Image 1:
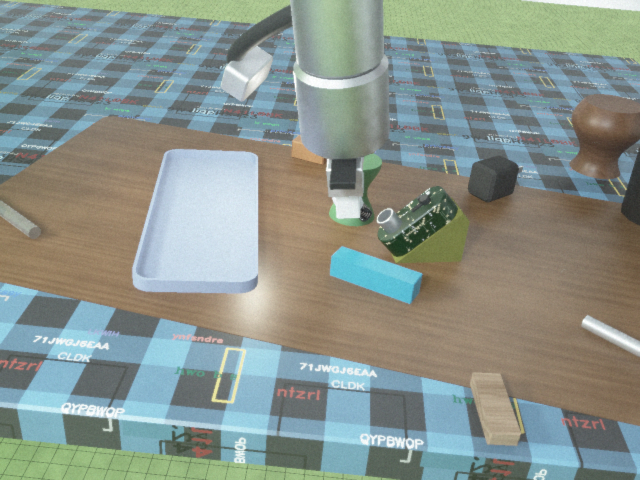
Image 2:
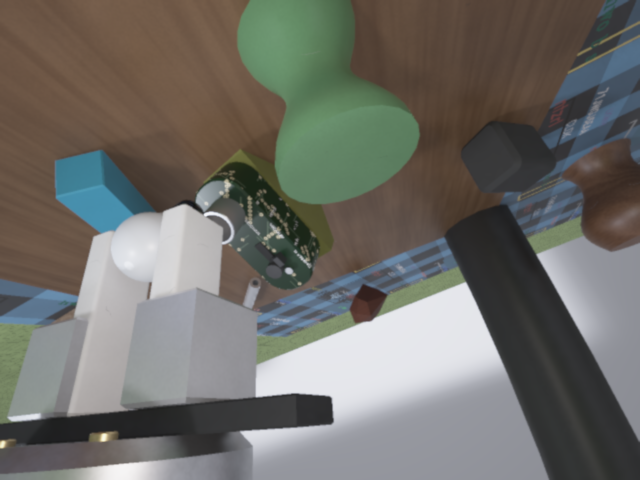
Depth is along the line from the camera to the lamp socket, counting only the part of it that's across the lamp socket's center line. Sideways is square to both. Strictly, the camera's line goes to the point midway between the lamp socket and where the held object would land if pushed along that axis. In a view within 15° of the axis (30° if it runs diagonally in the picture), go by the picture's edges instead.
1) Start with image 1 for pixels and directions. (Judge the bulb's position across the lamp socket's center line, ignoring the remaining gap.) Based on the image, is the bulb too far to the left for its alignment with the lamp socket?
Yes

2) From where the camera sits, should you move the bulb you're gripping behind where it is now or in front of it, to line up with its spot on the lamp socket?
In front

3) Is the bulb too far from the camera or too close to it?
Too far from the camera, by 4.9 mm.
